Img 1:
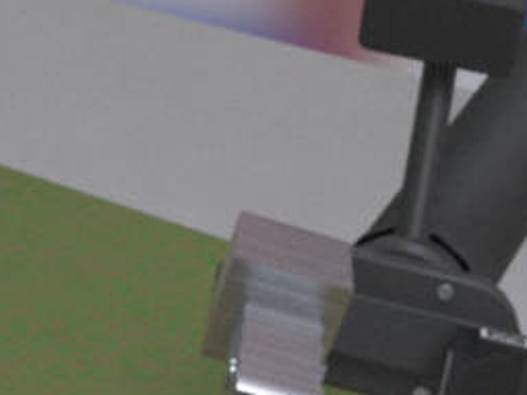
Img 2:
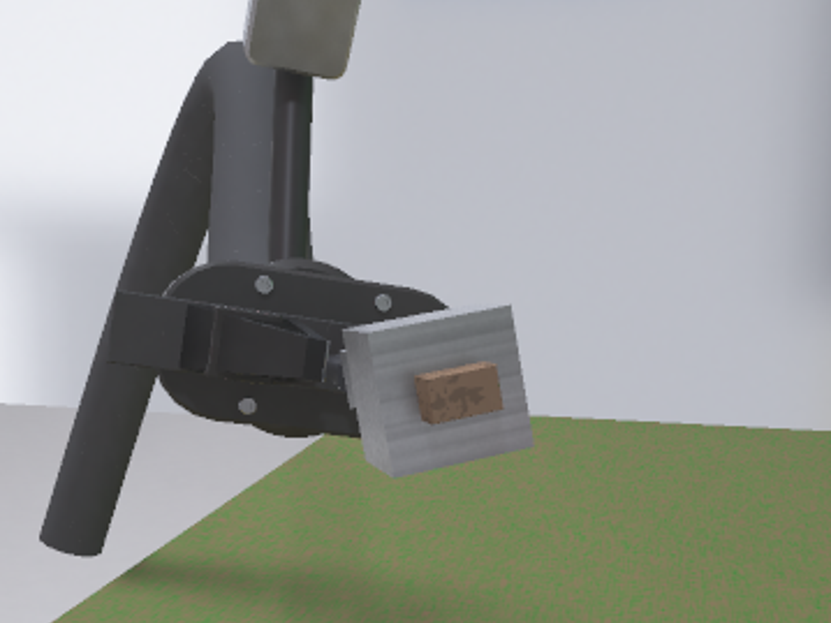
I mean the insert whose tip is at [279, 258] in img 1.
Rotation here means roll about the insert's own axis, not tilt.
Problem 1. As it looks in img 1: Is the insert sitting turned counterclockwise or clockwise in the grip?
Clockwise

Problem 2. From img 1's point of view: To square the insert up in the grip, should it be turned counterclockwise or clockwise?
Counterclockwise

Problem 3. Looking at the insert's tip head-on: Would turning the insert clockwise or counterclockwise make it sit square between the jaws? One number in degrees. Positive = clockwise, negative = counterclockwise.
19

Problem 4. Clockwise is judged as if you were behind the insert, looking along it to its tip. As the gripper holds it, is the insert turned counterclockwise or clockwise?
Clockwise
